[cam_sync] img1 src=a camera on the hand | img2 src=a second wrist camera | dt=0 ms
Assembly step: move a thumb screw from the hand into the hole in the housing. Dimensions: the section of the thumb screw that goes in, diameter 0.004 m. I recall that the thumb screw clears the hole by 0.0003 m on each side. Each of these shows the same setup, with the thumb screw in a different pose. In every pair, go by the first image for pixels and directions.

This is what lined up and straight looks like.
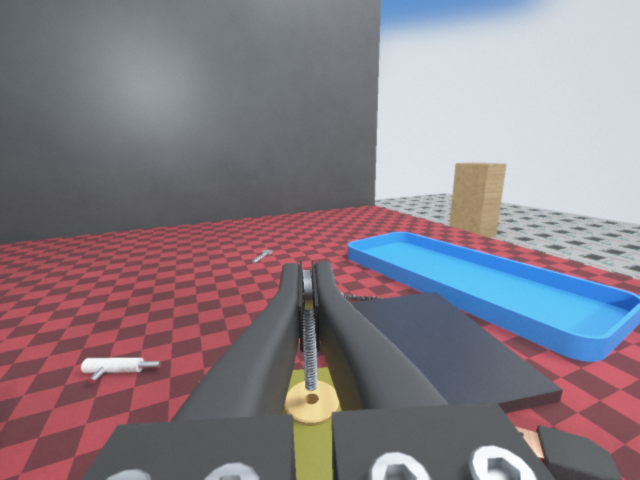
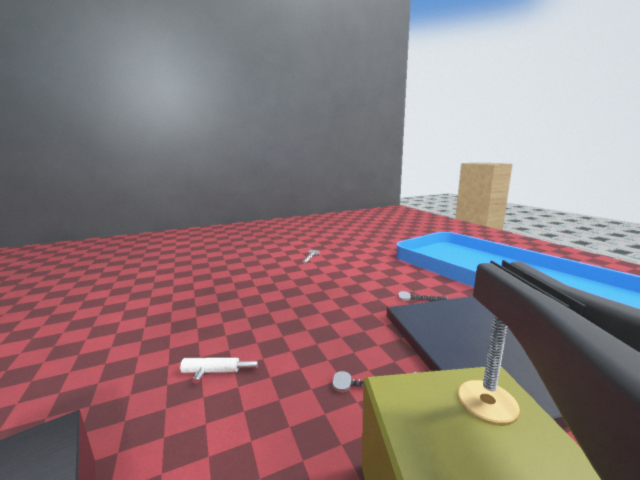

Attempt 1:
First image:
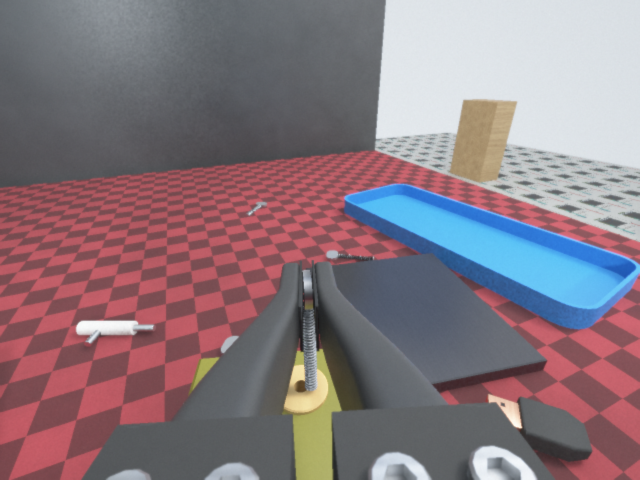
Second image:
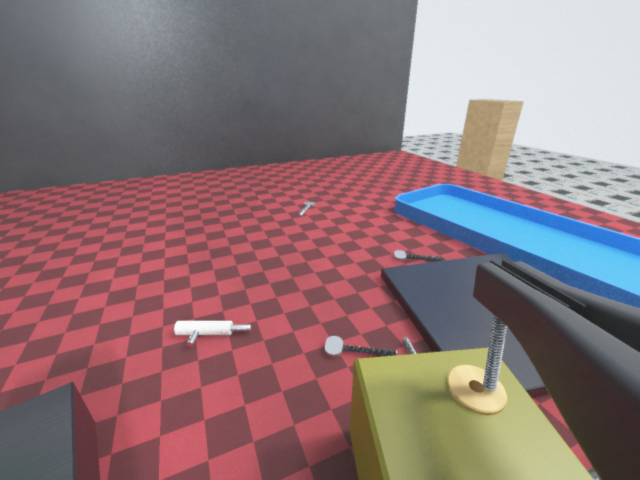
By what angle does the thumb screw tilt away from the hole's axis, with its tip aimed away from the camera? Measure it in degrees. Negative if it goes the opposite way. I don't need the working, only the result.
-11

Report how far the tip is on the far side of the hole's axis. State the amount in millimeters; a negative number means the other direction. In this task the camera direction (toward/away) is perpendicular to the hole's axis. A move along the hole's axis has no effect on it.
-1

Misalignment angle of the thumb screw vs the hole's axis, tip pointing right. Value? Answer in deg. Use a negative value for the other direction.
0

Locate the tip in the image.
(311, 387)

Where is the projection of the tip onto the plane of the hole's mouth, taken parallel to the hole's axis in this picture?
(311, 389)

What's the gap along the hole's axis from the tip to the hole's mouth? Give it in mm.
1 mm
